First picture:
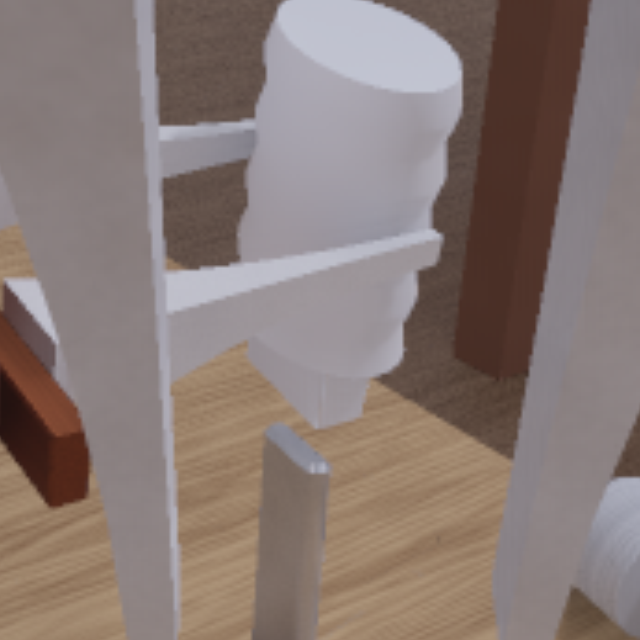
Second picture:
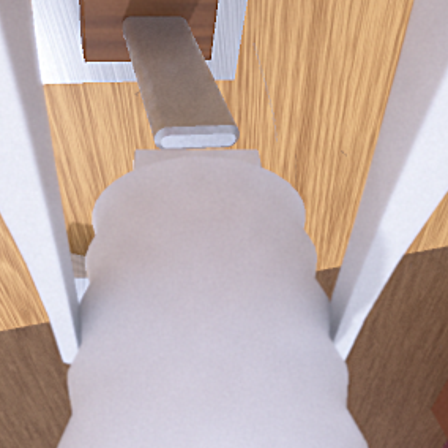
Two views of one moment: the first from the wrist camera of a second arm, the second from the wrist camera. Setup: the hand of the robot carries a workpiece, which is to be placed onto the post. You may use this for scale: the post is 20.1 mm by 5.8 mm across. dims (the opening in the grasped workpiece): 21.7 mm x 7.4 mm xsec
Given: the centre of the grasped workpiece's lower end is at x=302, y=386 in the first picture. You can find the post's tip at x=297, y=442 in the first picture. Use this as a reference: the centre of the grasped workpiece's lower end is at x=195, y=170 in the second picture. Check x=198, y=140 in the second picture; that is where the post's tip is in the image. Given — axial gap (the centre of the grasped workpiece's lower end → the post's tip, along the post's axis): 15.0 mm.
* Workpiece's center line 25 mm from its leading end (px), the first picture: x=323, y=274
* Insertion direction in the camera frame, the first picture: [-0.04, 0.86, 0.51]
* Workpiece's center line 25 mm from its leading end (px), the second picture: x=199, y=254
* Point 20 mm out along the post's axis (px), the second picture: x=219, y=195
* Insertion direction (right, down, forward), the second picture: [-0.17, -0.74, 0.65]
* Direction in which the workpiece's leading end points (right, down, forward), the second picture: [0.01, -0.74, 0.67]
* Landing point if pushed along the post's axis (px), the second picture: x=181, y=131
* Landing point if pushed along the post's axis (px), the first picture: x=297, y=455
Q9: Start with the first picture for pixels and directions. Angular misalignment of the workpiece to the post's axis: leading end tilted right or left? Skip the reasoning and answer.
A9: Left
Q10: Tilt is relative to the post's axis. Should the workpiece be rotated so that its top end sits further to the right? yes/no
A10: no
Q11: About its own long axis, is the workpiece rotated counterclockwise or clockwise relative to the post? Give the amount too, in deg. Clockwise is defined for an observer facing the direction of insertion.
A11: 4° counterclockwise
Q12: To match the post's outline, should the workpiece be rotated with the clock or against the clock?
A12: with
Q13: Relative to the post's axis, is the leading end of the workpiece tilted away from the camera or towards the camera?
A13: Away
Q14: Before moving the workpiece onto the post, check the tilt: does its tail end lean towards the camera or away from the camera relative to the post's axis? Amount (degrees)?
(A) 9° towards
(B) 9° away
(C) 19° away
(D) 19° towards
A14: A
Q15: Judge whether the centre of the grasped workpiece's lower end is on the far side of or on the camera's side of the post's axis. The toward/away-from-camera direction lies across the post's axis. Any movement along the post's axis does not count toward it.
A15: Camera's side
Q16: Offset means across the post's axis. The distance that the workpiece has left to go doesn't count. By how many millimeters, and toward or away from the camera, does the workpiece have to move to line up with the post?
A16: 4.9 mm away from the camera.
